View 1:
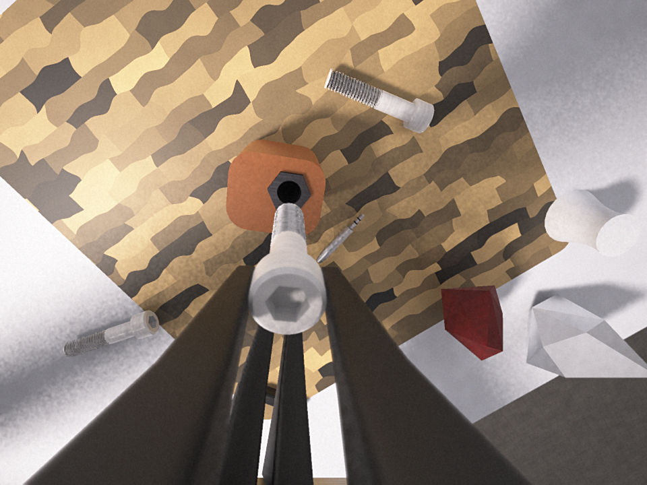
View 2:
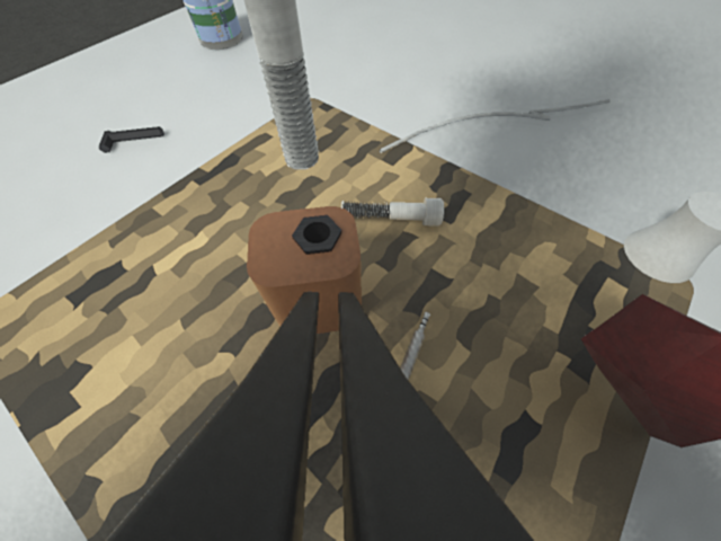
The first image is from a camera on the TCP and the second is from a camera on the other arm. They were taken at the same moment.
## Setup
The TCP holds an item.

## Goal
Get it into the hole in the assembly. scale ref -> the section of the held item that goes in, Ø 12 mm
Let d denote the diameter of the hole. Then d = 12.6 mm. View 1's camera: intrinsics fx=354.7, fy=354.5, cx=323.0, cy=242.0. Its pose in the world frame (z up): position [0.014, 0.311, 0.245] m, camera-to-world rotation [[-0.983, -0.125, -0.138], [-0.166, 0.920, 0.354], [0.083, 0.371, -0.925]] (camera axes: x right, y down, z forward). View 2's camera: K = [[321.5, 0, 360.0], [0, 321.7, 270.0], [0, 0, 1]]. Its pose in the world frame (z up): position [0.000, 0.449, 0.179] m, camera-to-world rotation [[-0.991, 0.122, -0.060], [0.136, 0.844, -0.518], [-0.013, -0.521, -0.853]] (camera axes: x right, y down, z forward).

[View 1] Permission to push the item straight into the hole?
Yes. It's lined up and straight, so guide it straight in.
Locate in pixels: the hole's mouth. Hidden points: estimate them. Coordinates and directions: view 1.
(289, 192)
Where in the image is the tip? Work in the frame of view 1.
(289, 216)
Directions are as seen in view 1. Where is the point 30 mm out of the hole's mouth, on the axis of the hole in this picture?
(288, 209)
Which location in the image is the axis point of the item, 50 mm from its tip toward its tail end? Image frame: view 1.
(288, 270)
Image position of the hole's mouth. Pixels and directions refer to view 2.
(316, 232)
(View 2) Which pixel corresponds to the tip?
(302, 159)
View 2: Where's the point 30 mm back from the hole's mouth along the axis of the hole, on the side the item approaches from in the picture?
(306, 182)
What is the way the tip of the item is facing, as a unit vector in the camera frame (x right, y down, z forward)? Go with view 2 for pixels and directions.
[0.01, 0.52, 0.85]
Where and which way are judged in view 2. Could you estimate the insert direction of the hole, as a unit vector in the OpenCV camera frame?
[0.01, 0.52, 0.85]
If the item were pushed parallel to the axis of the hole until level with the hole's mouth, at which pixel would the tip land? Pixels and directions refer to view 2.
(317, 232)
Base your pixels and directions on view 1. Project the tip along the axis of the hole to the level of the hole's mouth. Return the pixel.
(289, 192)
